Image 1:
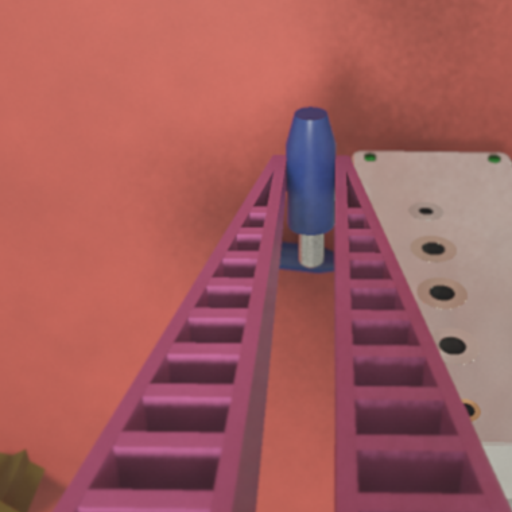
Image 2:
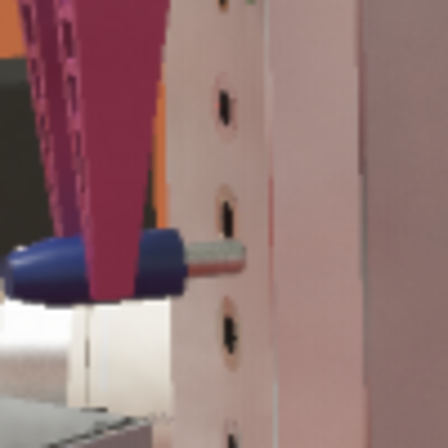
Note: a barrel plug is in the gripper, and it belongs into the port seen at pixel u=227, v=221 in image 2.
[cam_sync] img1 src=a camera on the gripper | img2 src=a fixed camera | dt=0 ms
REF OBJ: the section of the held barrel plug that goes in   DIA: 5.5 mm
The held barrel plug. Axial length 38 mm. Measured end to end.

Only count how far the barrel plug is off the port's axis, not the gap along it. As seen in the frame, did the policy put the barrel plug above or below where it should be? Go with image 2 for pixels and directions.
Below
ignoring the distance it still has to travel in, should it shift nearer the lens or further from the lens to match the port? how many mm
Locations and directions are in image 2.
further from the lens, 31 mm
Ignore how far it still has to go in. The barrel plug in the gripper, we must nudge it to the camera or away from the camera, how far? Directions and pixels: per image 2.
Away from the camera, 31 mm.
